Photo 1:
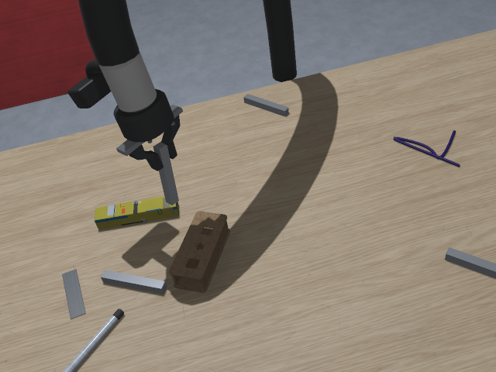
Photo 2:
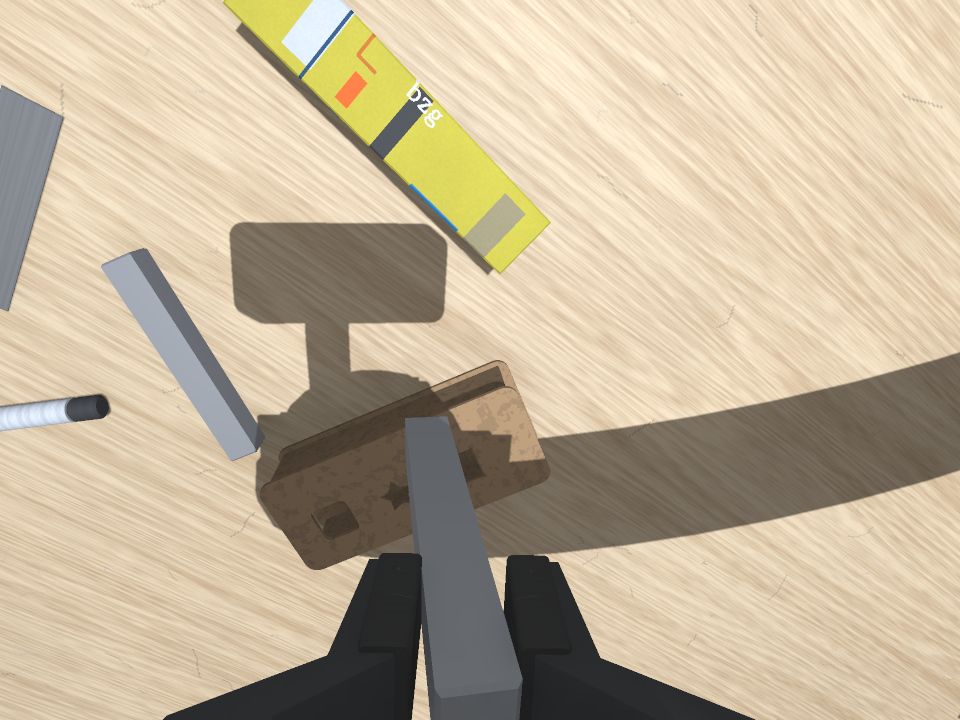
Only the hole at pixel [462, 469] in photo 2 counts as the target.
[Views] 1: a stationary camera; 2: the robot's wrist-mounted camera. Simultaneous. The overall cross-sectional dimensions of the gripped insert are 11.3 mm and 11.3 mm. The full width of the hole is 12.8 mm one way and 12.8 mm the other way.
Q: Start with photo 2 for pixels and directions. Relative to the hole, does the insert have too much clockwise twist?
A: Yes.

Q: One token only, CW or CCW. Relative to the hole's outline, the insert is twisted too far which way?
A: CW

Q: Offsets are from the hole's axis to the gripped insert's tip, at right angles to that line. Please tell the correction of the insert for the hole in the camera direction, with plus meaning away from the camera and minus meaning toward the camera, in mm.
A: +37.6 mm

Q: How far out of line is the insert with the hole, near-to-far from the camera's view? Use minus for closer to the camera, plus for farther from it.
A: -37.6 mm

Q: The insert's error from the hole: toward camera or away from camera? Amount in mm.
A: Toward camera, 37.6 mm.

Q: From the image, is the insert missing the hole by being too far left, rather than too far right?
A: Yes

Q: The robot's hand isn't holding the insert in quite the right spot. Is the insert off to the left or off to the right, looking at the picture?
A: It's off to the left.

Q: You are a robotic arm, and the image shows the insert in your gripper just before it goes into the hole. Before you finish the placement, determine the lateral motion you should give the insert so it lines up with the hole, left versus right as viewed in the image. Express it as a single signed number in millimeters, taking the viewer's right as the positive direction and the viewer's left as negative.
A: +10.9 mm

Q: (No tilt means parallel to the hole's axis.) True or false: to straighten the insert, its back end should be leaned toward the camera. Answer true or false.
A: false

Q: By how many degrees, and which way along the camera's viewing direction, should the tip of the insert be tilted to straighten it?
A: 2° toward the camera

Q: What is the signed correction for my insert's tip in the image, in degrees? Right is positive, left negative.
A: 6°

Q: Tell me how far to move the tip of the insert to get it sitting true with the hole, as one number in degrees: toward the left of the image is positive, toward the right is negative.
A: -6°

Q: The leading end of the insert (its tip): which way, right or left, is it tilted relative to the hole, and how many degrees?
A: Left, 6°
